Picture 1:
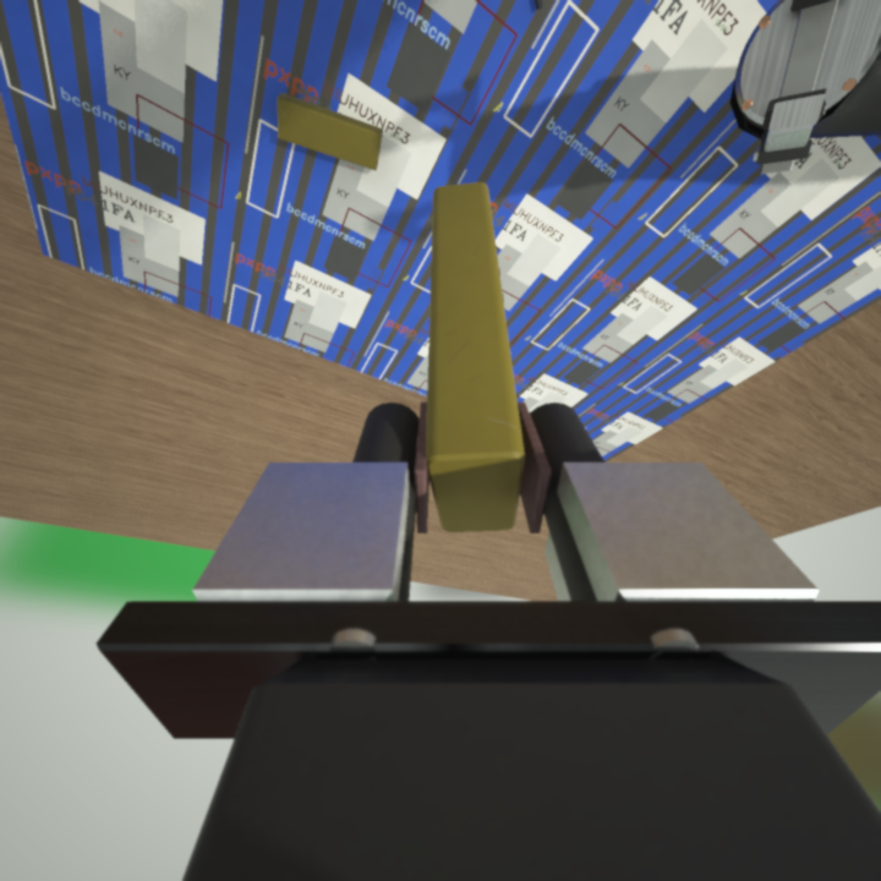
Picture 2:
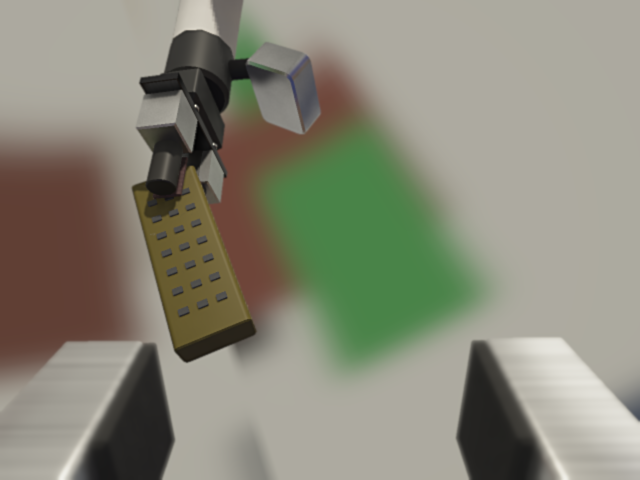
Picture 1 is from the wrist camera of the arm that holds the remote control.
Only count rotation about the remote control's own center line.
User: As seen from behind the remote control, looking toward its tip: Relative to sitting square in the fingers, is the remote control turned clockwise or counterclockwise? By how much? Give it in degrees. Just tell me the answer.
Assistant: Counterclockwise, 6°

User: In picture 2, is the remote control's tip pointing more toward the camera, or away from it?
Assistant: Toward
